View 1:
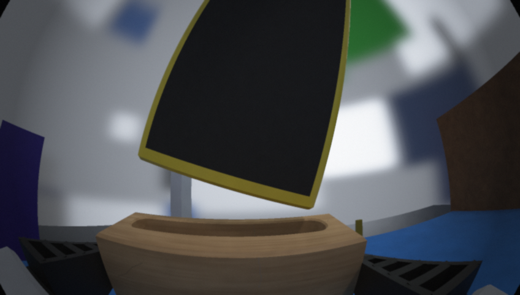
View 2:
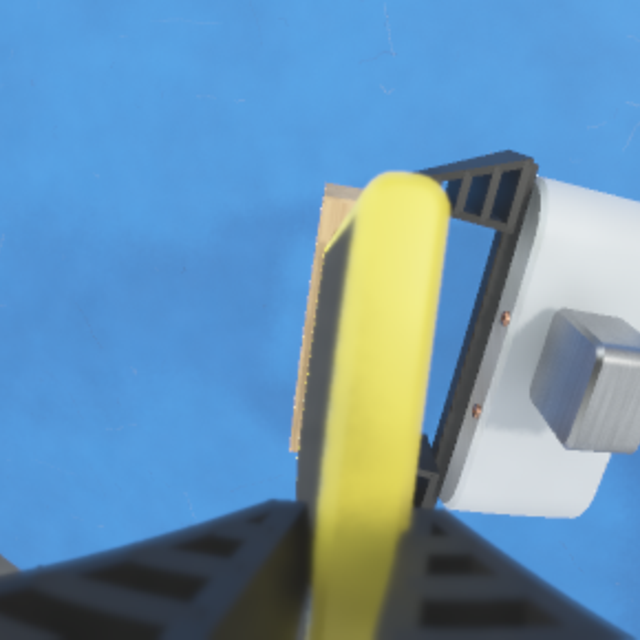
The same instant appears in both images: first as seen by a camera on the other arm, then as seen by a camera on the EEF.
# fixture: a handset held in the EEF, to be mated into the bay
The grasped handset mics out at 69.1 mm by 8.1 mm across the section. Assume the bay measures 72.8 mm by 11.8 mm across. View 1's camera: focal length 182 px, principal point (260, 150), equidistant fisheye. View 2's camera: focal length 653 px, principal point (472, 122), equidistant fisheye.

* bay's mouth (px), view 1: (224, 228)
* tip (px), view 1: (221, 185)
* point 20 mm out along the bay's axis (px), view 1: (222, 171)
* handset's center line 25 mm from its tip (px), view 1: (241, 117)
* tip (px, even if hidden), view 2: (323, 360)
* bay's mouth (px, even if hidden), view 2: (336, 340)
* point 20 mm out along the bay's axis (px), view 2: (337, 367)
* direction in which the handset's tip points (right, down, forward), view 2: [-0.25, 0.23, 0.94]
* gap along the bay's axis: 15 mm
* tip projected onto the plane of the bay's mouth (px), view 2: (323, 341)
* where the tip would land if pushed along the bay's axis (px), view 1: (223, 224)
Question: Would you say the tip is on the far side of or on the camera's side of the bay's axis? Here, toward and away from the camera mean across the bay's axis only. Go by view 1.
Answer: far side
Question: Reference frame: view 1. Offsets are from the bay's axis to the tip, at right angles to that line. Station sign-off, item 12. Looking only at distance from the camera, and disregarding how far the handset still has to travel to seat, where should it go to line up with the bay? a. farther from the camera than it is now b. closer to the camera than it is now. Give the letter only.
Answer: b
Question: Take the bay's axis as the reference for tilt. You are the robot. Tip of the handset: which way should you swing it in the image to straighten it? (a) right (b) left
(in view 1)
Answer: a
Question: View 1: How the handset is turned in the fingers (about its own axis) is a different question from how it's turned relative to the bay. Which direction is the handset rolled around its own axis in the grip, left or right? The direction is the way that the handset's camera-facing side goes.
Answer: left
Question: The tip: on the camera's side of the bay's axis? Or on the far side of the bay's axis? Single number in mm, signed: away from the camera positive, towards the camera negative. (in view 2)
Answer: 0
